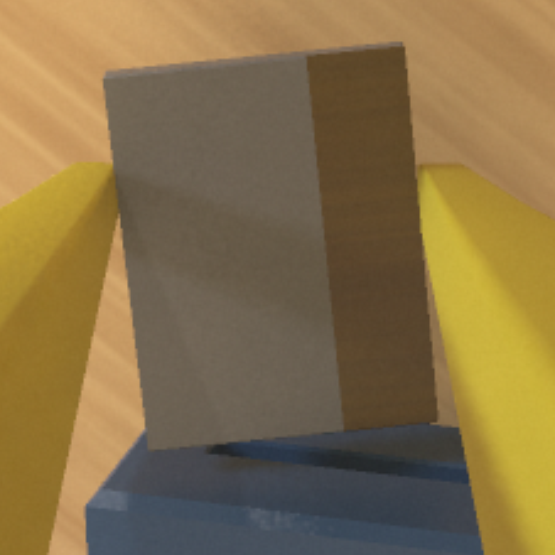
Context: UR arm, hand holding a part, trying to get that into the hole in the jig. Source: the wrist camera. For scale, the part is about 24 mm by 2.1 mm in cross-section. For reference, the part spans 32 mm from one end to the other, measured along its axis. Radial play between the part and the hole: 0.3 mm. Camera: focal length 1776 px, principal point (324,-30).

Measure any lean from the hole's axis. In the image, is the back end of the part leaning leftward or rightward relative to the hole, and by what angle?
Leftward, 4.5°
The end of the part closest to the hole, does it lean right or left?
It leans right.
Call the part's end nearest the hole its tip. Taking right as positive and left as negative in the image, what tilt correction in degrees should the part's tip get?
-4.5°
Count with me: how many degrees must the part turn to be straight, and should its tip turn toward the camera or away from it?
1.8 degrees, away from the camera.
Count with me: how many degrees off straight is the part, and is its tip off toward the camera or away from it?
1.8 degrees, toward the camera.
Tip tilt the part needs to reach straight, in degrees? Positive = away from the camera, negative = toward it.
+1.8°
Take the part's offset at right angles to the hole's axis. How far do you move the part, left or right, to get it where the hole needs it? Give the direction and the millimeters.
4.7 mm right
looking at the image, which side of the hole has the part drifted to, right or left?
left
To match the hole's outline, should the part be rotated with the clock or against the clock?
with
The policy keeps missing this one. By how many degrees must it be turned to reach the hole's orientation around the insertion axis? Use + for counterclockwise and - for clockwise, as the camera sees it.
-16.7°
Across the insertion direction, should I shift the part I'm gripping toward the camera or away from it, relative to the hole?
I should shift it away from the camera.
